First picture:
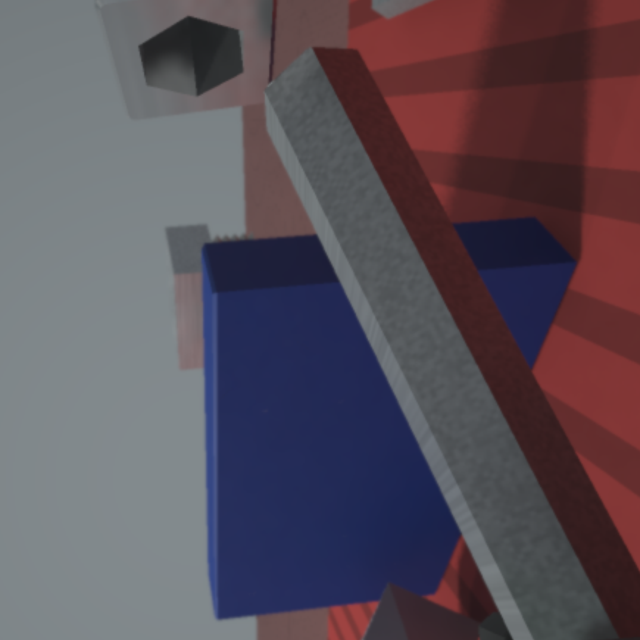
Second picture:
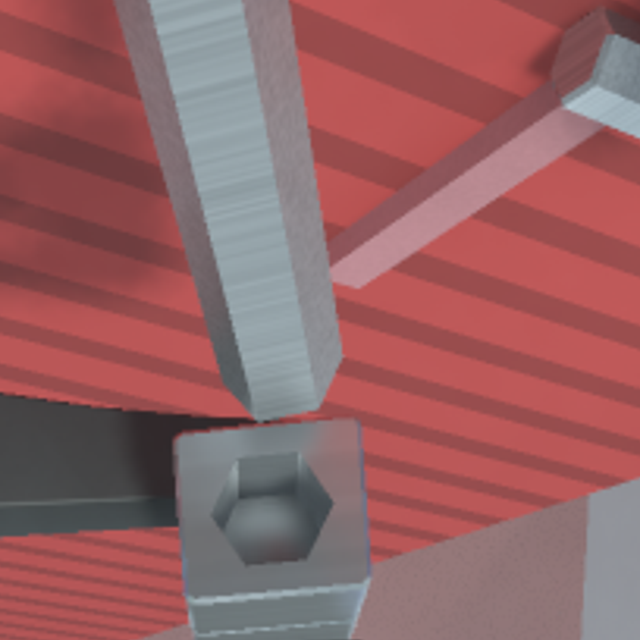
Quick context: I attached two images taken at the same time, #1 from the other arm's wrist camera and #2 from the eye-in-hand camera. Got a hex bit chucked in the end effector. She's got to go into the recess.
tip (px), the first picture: (307, 86)
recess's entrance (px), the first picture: (193, 59)
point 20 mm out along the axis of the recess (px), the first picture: (216, 283)
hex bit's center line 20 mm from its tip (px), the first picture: (405, 277)
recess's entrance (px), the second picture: (272, 508)
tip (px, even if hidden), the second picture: (283, 374)
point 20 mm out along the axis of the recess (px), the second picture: (276, 426)
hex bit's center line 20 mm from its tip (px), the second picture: (243, 190)
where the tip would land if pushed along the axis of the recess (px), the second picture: (282, 387)
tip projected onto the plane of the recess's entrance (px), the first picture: (304, 56)

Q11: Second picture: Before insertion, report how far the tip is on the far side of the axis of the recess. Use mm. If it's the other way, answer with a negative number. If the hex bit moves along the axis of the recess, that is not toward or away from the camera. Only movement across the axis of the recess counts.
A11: +9.8

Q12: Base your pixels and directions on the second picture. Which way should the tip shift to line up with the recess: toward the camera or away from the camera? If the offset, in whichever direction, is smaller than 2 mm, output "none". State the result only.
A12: toward

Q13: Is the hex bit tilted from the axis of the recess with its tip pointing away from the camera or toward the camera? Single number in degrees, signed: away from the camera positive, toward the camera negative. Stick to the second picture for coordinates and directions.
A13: -15

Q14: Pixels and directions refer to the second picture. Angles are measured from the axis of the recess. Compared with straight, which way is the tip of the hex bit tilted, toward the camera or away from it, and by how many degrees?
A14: Toward the camera, 15°

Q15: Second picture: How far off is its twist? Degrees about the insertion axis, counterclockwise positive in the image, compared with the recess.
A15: +3

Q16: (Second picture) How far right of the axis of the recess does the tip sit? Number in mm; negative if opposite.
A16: +0.3

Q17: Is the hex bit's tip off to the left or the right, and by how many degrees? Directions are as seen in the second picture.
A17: The right, 10°

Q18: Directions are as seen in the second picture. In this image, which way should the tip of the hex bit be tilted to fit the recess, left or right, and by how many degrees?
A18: Left, 10 degrees
